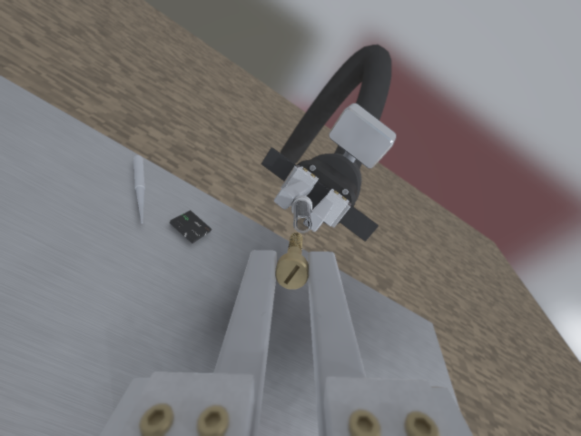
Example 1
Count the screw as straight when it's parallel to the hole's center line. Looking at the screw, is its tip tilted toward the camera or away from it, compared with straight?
away

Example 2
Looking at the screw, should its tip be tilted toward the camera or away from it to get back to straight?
toward

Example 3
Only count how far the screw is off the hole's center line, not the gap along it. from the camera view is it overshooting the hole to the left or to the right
to the left

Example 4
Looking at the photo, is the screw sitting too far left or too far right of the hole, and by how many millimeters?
Too far left, 3 mm

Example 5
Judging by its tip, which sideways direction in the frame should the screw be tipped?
Left

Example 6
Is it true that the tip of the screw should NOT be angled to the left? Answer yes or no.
no

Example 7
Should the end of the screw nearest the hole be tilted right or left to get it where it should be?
left
